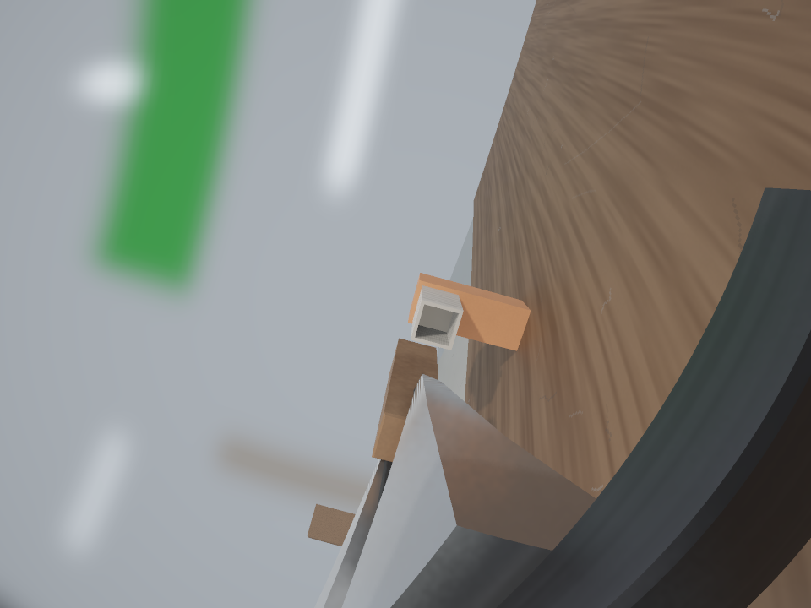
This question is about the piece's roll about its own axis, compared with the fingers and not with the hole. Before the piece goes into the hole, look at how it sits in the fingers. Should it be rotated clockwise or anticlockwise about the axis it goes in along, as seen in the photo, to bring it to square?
It should be rotated clockwise.
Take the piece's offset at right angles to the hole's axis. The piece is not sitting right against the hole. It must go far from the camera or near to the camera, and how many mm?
Near to the camera, by 5.7 mm.
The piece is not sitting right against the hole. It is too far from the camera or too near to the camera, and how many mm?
Too far from the camera, by 5.7 mm.
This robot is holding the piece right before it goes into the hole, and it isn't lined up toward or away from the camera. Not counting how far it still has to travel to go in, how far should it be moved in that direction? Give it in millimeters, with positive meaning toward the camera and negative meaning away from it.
+5.7 mm
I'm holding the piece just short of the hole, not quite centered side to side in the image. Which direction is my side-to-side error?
Leftward.
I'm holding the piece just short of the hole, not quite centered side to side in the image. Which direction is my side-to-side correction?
Rightward.
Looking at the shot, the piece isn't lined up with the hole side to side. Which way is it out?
Left
